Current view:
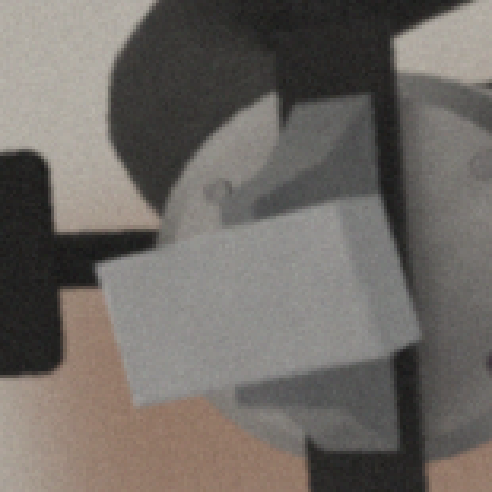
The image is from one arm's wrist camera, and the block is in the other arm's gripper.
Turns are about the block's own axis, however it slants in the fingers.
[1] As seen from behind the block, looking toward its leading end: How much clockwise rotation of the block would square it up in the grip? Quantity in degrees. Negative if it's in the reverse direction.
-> -10.8
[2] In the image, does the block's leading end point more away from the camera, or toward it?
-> toward
